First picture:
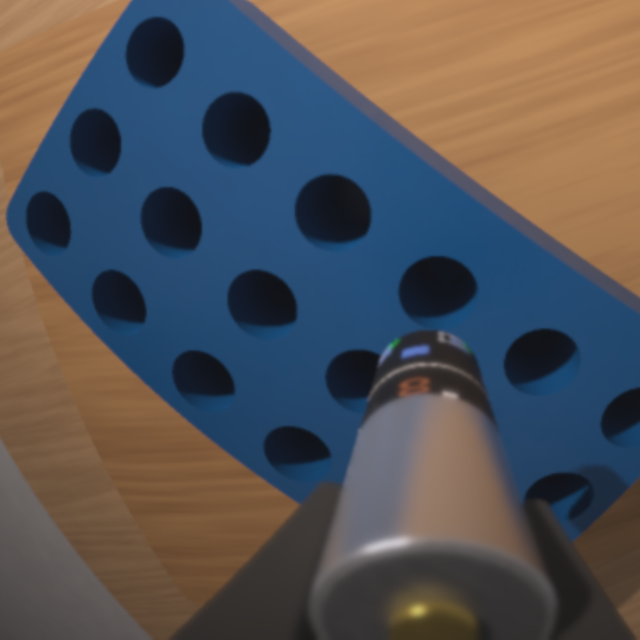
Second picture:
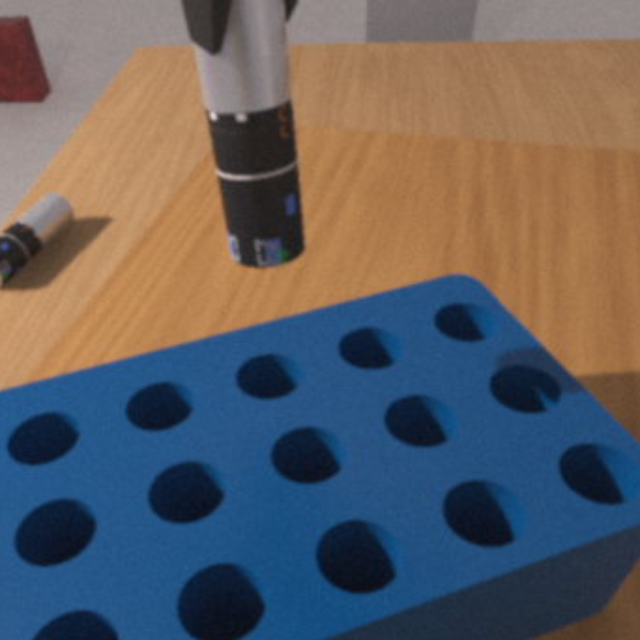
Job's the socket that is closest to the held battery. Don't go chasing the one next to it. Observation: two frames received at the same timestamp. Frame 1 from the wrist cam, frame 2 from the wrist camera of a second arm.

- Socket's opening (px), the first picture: (438, 293)
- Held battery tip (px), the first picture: (428, 376)
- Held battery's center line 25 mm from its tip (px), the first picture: (429, 432)
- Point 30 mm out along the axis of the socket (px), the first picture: (431, 336)
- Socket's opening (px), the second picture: (268, 375)
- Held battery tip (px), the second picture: (268, 251)
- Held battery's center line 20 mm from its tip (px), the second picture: (257, 166)
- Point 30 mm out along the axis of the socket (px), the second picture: (260, 290)
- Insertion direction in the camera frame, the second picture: [0.04, 0.65, 0.76]
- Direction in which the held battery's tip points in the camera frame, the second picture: [0.10, 0.73, 0.67]
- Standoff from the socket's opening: 42.3 mm
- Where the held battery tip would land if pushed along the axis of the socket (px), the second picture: (278, 379)
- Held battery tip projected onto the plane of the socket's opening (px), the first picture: (439, 306)

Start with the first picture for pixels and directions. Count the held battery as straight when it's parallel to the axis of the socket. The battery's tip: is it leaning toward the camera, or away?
away

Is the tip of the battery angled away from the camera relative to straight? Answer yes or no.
yes

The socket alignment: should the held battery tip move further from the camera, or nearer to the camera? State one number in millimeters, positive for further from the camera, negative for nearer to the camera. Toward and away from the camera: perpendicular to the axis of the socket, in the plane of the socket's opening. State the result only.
-3.3

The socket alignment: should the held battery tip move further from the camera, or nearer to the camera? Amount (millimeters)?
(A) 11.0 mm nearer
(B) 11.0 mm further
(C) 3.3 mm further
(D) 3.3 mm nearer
D

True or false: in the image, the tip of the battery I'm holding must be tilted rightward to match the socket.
True

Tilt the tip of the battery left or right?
Right

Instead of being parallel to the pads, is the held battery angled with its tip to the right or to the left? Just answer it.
Left
